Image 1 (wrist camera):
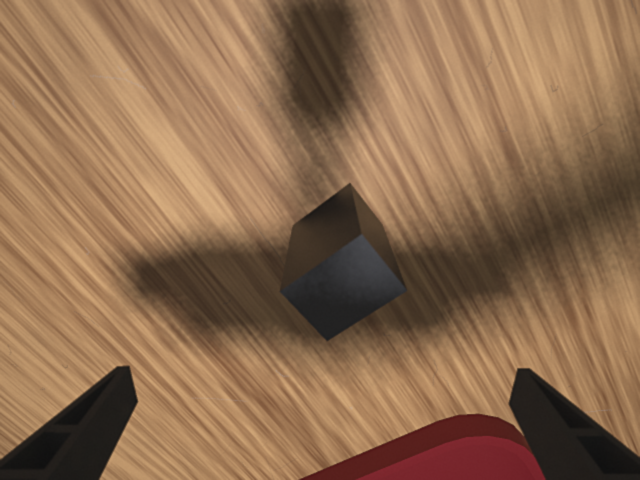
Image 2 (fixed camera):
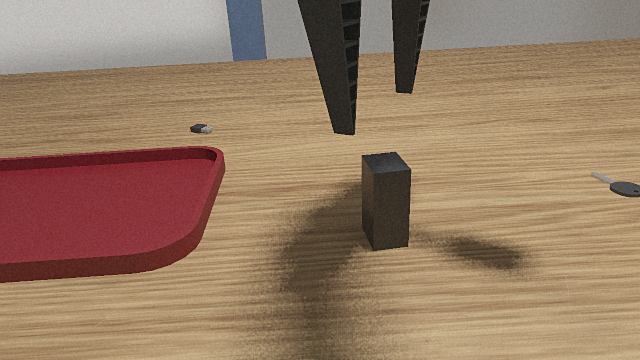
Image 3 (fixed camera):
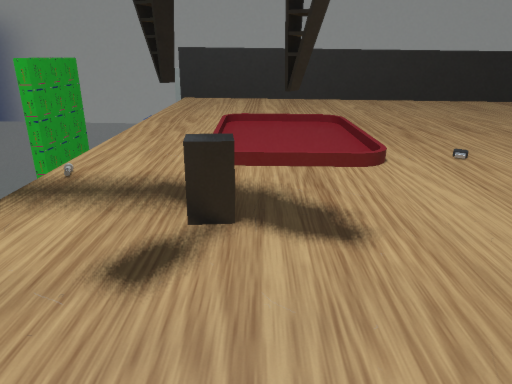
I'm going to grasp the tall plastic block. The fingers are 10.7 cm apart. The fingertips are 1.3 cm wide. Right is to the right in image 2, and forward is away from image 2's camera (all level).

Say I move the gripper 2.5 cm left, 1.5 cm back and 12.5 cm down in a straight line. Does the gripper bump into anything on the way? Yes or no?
Yes
